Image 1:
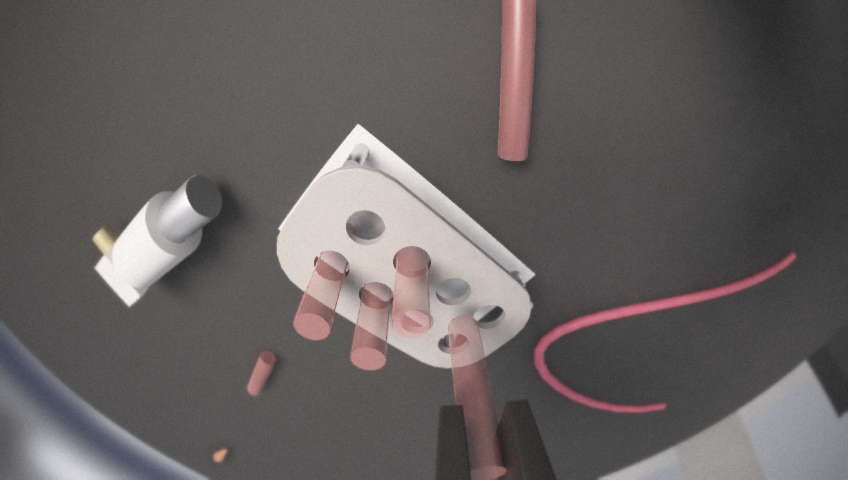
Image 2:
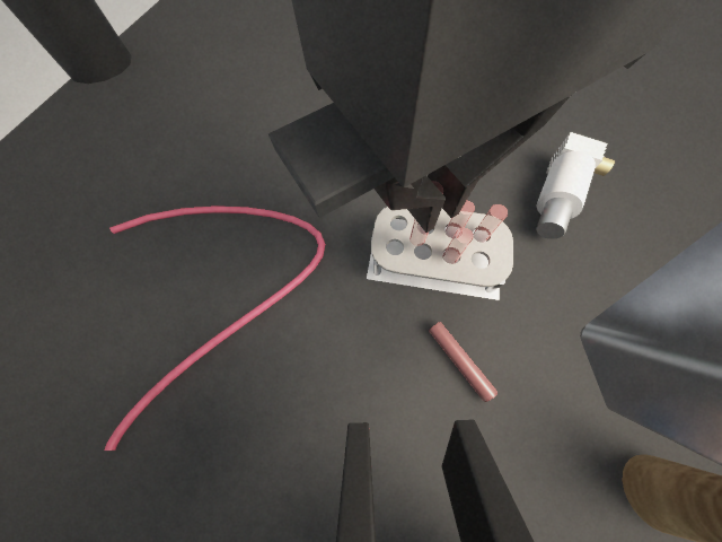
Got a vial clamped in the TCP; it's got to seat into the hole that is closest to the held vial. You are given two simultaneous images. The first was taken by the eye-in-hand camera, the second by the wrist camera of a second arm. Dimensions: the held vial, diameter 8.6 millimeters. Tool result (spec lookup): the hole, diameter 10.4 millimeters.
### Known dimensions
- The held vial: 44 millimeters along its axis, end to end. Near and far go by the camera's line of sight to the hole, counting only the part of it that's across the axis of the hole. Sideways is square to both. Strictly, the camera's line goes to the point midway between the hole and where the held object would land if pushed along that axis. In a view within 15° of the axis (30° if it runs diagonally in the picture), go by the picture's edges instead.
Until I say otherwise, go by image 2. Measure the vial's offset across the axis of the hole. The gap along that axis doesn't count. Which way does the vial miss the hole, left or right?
left
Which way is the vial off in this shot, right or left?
It's off to the left.
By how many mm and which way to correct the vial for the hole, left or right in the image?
5 mm right
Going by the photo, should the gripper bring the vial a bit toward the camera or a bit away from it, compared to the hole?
A bit toward the camera, 1 mm.
